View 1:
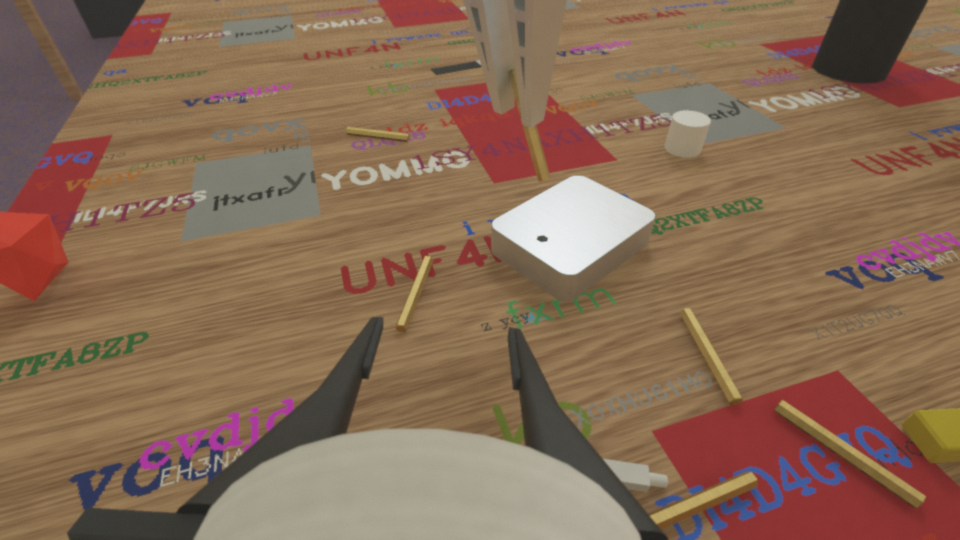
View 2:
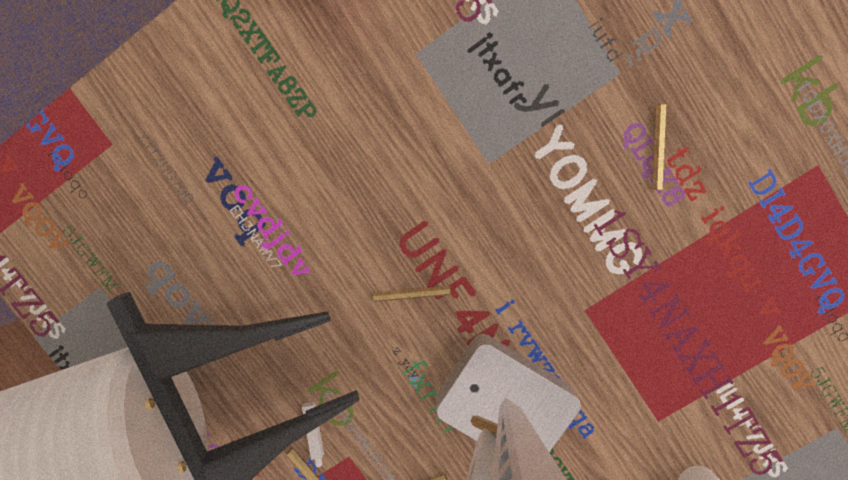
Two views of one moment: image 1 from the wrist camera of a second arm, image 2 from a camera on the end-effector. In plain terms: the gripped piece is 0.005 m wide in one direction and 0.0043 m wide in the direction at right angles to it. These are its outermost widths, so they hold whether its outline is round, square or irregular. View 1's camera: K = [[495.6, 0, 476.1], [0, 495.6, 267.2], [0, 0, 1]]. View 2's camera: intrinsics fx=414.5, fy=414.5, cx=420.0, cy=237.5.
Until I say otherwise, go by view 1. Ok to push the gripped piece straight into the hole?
Not yet. Tilt the gripped piece's back end 20° to the right and 19° nearer to the camera, pivoting on its tip. Move the gripped piece 0.0014 m to the right and 0.0023 m further from the camera. Then slide it straight in.
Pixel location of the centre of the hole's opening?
[542, 238]
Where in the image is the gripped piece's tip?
[544, 180]
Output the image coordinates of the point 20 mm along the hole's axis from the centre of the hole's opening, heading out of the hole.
[546, 200]
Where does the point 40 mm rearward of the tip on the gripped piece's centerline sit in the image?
[515, 74]
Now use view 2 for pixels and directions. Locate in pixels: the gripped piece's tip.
[475, 420]
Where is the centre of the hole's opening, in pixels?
[474, 388]
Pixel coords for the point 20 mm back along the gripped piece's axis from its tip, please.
[492, 428]
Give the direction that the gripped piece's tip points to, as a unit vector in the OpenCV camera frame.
[-0.22, 0.26, 0.94]
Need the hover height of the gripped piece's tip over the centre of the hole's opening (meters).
0.0309 m
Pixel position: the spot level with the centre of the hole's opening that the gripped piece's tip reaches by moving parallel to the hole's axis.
[469, 386]
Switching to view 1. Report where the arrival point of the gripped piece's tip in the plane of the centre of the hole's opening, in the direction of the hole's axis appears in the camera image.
[538, 241]
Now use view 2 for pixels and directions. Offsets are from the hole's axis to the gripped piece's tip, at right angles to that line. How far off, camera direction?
1.5 mm too close to the camera.
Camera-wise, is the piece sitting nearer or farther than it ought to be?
nearer
